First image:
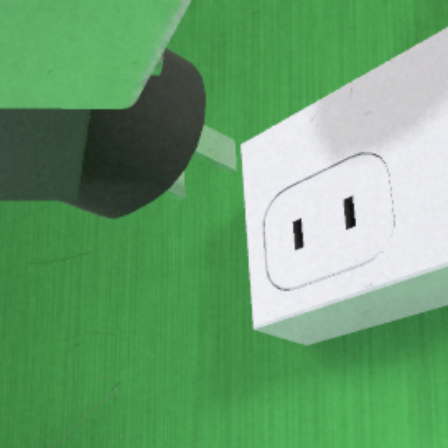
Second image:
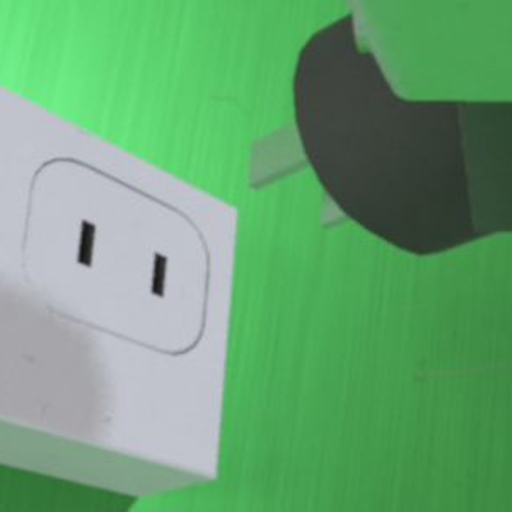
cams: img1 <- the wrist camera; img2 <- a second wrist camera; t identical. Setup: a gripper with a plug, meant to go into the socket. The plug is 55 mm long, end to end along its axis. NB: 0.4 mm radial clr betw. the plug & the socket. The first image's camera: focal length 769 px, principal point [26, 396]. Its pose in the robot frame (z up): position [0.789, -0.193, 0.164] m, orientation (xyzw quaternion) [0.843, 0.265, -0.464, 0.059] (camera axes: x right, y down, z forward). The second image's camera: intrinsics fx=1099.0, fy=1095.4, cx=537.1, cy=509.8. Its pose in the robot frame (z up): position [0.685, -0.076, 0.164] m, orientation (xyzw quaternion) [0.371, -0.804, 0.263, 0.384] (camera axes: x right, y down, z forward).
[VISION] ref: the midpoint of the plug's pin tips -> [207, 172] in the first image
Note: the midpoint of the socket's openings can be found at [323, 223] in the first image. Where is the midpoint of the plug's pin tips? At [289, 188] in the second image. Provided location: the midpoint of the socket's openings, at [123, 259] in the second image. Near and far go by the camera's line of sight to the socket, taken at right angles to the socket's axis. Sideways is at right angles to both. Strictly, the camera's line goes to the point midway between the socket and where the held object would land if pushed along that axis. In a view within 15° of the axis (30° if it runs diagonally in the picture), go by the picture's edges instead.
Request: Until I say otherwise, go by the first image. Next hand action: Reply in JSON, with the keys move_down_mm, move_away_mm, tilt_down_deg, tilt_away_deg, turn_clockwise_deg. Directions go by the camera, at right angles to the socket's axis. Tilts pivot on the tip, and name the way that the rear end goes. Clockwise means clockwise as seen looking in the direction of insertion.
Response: {"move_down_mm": -0.2, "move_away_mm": -0.2, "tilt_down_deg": 0, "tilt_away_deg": 0, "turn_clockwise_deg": 0}
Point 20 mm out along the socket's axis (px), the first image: [264, 197]
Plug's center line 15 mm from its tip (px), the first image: [151, 146]
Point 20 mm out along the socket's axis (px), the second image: [207, 222]
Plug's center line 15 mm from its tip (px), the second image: [369, 152]
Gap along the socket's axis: 36.8 mm
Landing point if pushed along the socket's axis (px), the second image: [125, 260]
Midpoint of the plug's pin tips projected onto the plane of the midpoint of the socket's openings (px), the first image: [321, 224]
